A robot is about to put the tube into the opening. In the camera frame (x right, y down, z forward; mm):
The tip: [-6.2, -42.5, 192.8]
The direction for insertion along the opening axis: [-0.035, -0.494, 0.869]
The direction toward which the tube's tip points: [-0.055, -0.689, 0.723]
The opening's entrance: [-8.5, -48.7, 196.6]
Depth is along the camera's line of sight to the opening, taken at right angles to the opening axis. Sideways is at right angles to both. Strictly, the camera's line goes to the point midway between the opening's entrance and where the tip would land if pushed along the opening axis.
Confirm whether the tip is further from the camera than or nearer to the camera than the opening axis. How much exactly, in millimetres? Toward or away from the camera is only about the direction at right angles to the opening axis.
3.5 mm further
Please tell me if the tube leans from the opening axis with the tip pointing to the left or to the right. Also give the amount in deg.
1.3° left
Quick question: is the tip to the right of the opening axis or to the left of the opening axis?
right
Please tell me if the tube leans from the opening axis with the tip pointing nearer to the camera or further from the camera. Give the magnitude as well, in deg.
14.0° nearer
